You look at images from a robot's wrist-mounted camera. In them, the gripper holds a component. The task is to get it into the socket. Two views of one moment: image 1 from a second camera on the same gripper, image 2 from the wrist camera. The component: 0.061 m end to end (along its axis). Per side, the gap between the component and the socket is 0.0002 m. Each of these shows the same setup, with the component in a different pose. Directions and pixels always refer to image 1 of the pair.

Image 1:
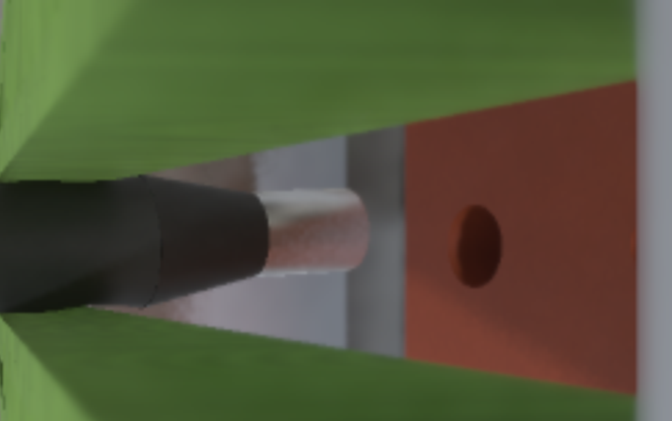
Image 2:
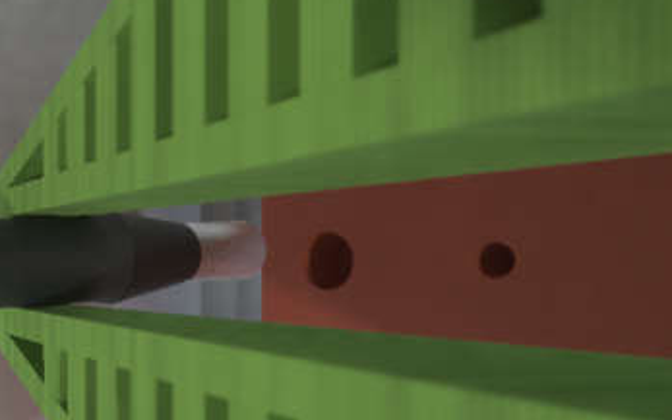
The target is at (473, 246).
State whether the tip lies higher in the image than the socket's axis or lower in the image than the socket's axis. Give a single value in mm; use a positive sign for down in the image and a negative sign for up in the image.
-1.6
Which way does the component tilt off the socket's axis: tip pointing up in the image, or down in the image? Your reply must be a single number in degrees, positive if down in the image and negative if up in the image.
-3
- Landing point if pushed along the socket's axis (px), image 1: (475, 228)

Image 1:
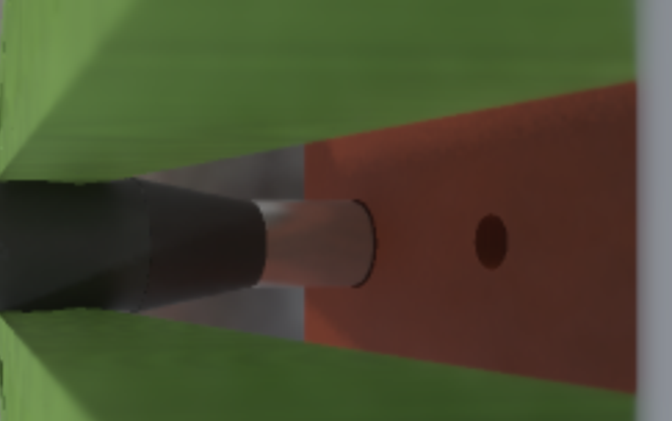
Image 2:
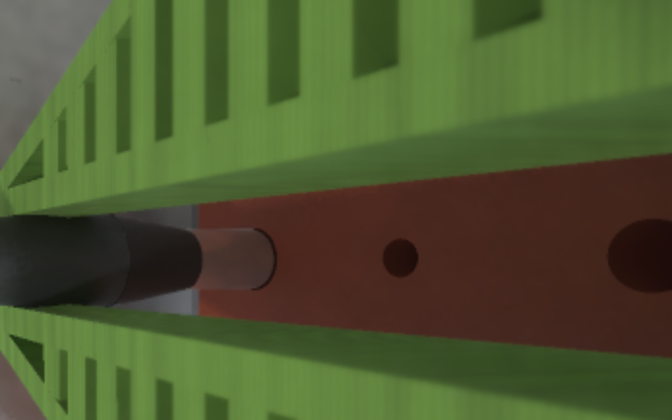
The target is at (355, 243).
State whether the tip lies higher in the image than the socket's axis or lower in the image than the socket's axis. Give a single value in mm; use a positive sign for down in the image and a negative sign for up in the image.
0.0
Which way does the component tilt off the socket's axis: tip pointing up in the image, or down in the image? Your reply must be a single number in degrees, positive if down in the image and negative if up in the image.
0
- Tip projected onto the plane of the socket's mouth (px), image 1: (355, 243)

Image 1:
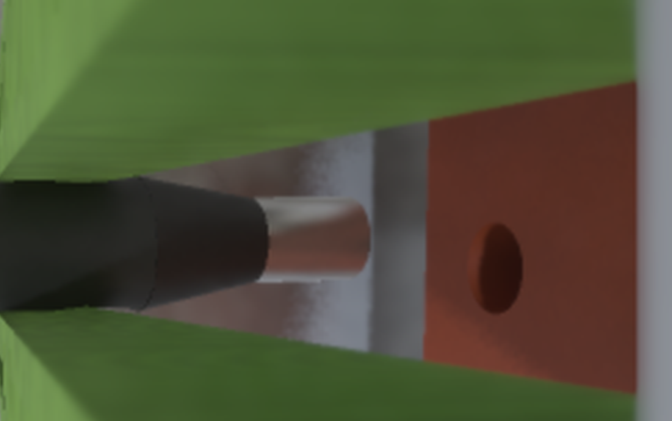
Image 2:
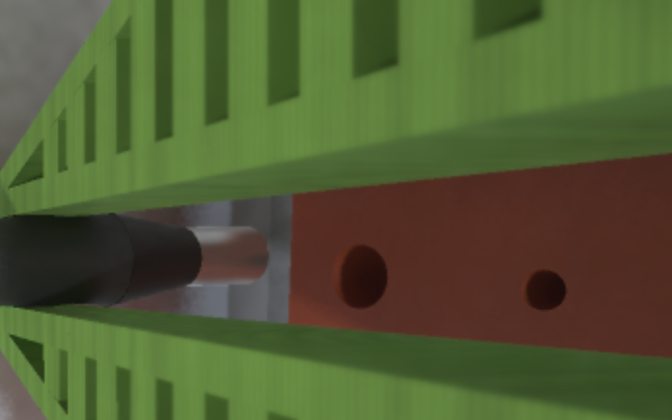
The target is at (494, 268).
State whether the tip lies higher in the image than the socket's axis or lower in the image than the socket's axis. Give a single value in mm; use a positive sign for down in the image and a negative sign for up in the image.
-2.8
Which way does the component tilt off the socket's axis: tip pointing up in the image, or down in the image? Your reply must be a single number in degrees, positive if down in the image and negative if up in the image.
-1
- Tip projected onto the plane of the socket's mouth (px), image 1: (449, 236)

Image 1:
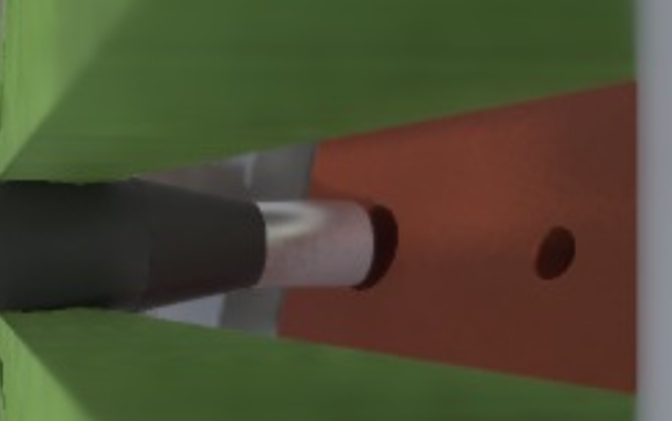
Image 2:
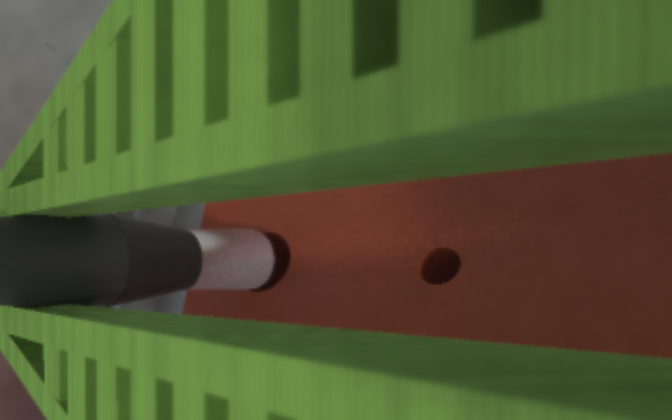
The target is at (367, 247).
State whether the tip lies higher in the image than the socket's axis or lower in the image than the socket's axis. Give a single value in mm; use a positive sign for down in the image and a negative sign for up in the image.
0.0
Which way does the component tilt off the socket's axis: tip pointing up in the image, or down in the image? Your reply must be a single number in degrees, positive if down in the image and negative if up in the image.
-15
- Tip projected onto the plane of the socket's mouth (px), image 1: (367, 247)

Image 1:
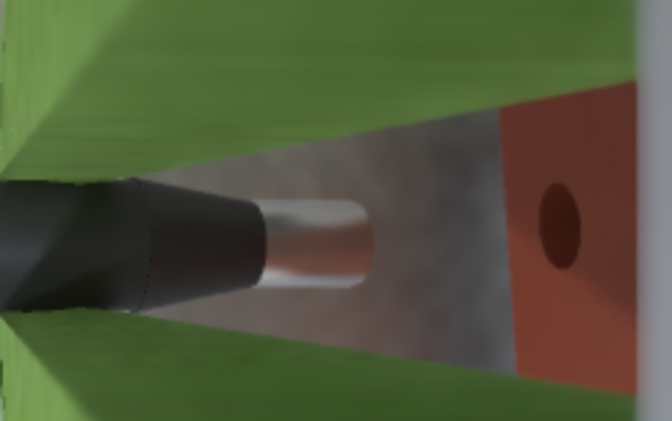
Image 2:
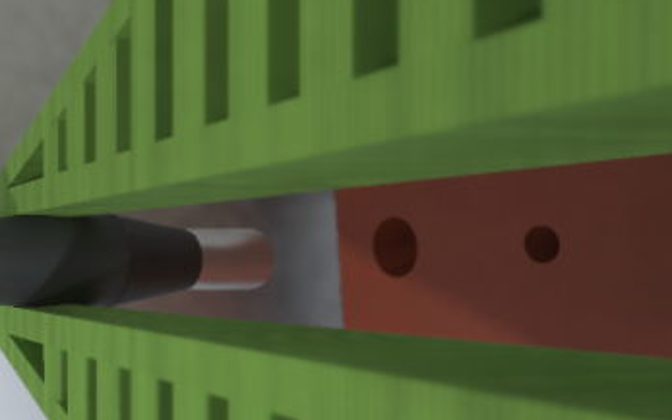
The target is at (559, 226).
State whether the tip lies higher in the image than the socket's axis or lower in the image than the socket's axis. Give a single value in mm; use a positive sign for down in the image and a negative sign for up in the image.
0.1
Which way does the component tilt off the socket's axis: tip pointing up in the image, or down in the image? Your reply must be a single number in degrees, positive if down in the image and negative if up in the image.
4
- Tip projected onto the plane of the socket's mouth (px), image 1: (568, 227)

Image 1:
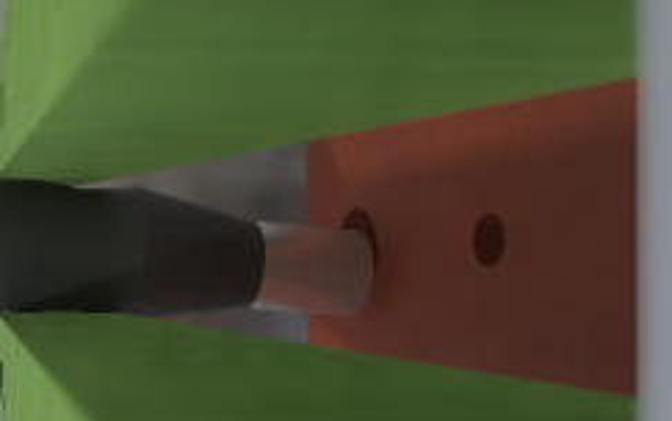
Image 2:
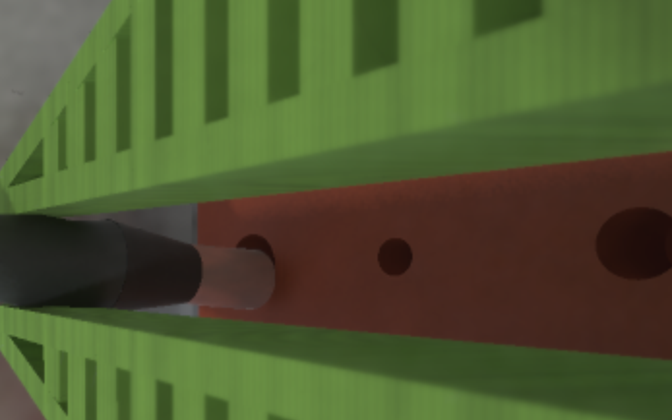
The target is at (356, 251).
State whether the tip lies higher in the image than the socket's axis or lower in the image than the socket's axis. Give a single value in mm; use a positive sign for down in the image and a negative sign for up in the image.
1.9
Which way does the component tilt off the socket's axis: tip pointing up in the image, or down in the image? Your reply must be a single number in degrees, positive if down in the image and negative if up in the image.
4
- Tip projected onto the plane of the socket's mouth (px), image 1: (366, 273)
